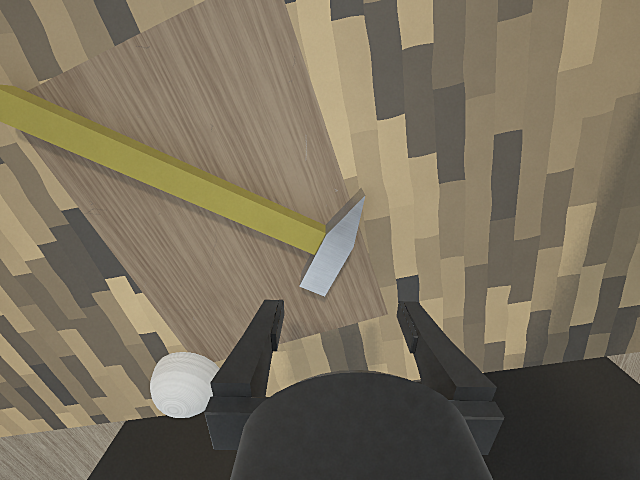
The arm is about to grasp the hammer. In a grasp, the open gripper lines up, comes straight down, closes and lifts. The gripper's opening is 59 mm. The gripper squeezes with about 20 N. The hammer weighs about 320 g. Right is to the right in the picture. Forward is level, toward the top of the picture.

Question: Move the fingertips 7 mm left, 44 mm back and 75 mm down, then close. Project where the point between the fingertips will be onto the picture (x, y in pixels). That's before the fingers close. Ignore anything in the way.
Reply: (326, 293)

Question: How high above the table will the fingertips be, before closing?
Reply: 15 mm

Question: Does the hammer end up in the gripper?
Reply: No.

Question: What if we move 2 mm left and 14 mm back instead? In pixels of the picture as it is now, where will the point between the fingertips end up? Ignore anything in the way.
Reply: (335, 328)

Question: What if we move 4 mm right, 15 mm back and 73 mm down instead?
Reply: (340, 263)

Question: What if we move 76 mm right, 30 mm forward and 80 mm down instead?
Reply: (438, 206)

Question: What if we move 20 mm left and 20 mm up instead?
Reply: (298, 335)
